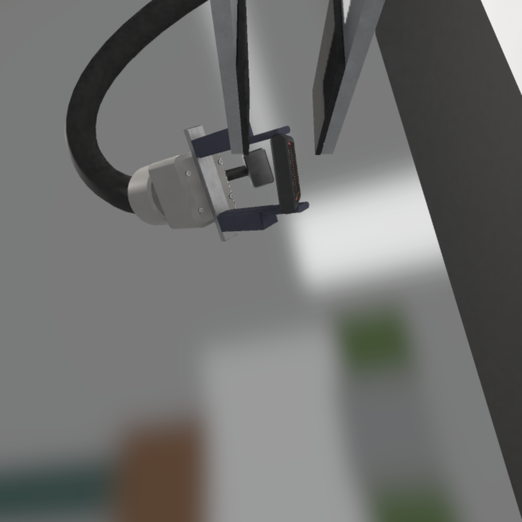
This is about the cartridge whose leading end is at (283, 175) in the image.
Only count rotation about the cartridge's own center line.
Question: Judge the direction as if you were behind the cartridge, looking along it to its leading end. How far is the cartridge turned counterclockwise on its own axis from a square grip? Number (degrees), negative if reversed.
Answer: 7
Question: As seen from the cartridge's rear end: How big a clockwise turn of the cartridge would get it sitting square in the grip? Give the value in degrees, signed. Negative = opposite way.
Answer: 7
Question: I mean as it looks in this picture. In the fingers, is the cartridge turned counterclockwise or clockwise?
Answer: clockwise
